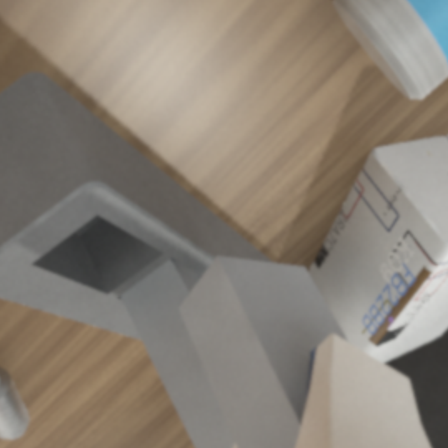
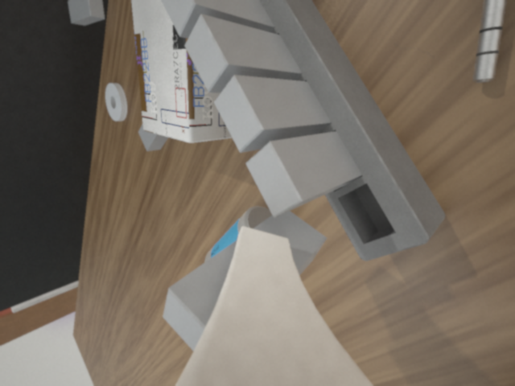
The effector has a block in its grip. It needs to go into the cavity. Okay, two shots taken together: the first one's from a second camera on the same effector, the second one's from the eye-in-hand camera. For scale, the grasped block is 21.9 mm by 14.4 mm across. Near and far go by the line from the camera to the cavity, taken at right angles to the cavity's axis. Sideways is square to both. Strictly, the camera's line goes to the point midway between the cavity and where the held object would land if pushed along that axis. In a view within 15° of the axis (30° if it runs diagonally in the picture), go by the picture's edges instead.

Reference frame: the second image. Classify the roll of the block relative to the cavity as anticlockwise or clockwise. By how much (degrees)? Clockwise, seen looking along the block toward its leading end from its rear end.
27° anticlockwise
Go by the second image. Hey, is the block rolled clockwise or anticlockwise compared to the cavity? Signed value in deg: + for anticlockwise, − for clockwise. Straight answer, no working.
+27
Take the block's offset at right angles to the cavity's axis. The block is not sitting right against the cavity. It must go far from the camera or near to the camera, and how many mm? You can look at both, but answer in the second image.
Near to the camera, by 19.6 mm.
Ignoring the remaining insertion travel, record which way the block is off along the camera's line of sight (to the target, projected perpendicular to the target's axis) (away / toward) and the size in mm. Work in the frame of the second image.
Away, 19.6 mm
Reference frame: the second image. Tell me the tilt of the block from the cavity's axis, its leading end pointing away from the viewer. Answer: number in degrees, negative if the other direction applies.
+1
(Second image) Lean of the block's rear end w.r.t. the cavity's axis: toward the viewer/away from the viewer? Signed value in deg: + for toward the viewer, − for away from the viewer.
+1
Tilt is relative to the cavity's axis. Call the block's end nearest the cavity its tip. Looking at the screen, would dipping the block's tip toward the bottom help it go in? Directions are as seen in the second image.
Yes
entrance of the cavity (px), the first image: [103, 258]
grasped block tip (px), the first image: [243, 284]
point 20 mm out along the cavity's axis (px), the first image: [143, 338]
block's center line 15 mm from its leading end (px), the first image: [274, 346]
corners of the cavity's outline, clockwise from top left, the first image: [30, 264], [97, 214], [164, 253], [108, 294]
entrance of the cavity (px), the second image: [365, 214]
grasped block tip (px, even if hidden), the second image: [299, 233]
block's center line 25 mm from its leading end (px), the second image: [266, 262]
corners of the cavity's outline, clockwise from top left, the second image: [337, 198], [366, 183], [396, 232], [363, 244]
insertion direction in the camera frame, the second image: [0.67, -0.23, 0.70]
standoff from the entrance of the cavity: 20.3 mm
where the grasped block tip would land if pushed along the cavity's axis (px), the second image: [323, 219]
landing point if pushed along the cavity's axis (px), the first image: [197, 209]
